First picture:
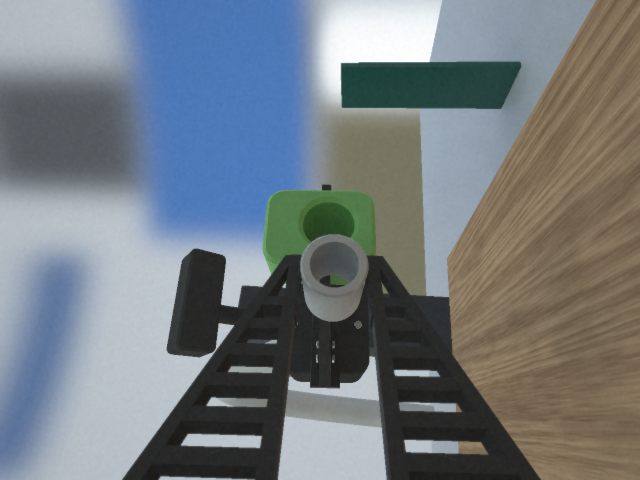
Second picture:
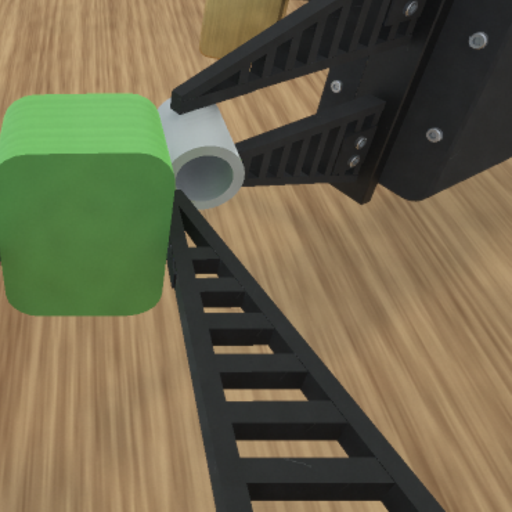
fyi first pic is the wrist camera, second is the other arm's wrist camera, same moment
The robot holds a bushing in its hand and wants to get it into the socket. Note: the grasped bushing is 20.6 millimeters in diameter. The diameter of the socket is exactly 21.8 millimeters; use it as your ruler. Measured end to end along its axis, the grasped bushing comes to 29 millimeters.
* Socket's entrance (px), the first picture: [328, 222]
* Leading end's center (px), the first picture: [332, 293]
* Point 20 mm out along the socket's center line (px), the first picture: [328, 196]
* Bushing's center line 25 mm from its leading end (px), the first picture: [334, 268]
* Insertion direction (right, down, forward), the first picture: [0.02, 0.44, 0.90]
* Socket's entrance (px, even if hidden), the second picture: [78, 187]
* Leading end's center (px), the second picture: [204, 179]
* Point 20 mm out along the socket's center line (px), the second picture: [78, 143]
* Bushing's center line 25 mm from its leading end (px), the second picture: [188, 129]
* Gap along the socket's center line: 5.1 mm
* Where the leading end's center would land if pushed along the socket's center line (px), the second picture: [208, 191]
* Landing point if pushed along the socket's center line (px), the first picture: [332, 298]

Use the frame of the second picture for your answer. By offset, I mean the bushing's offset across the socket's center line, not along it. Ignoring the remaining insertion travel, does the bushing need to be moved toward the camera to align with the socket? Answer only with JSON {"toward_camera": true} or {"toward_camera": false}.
{"toward_camera": true}

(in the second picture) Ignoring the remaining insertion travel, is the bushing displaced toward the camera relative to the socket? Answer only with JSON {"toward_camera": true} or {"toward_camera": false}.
{"toward_camera": false}

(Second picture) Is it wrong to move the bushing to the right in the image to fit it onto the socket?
Yes

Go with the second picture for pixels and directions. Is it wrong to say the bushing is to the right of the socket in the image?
No

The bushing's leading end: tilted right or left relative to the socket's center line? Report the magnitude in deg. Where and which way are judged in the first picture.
0°
